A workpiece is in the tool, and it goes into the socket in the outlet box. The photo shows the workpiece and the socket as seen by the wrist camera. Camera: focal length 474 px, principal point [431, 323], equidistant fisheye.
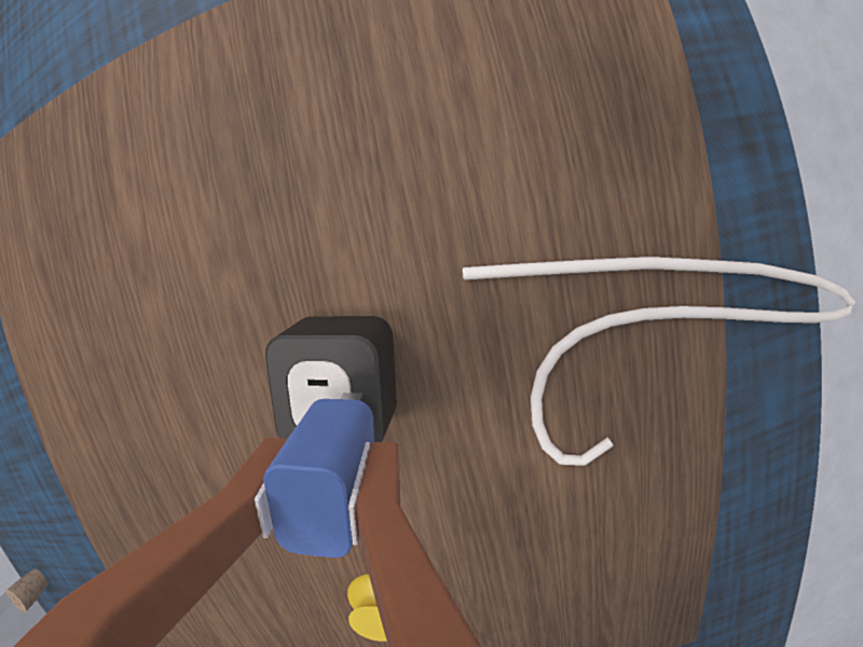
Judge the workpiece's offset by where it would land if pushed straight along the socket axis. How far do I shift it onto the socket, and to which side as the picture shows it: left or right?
11.7 mm to the left

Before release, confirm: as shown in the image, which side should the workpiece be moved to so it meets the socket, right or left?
Left

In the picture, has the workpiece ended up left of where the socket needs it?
No

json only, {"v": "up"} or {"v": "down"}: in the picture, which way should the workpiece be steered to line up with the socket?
{"v": "up"}

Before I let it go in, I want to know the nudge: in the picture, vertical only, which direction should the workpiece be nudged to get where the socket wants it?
Up

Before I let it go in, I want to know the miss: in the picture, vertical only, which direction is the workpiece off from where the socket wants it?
Down

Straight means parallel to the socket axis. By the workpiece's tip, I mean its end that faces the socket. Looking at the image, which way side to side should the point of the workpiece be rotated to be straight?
Right

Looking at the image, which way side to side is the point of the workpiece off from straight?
Left
